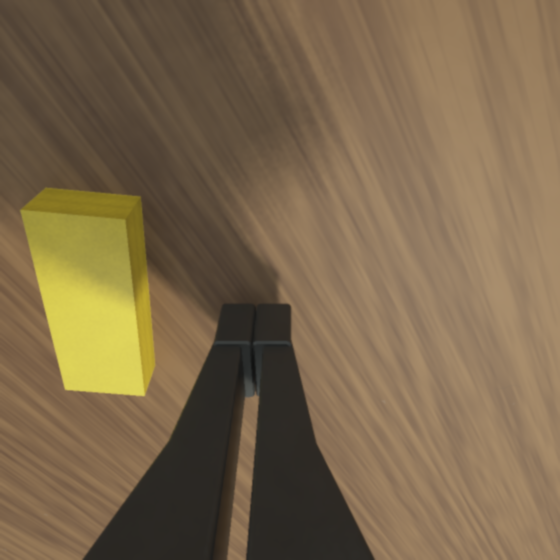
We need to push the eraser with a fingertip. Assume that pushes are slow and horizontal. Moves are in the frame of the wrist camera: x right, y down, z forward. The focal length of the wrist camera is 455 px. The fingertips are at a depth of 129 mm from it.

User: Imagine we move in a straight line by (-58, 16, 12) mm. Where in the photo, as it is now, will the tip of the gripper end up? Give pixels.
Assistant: (71, 376)

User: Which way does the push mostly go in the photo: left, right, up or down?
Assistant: left

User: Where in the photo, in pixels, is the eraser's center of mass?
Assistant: (99, 301)

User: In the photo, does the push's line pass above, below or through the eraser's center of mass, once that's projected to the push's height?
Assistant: Below it

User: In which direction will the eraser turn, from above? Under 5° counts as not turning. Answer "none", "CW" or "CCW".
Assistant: CW

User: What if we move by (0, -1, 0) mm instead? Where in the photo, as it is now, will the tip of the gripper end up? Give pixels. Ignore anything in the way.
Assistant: (257, 327)

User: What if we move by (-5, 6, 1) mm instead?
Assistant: (240, 350)
